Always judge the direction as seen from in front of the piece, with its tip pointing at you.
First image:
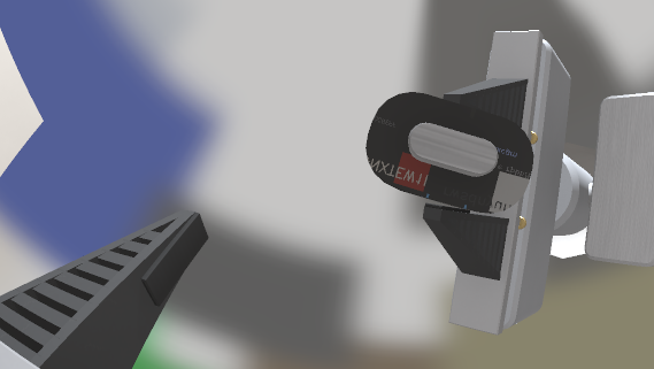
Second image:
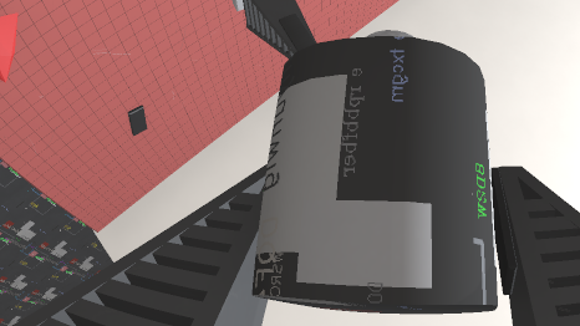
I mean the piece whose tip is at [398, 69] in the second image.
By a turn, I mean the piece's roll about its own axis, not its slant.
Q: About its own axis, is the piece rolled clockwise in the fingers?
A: Yes

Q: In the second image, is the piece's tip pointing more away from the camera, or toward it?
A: Away
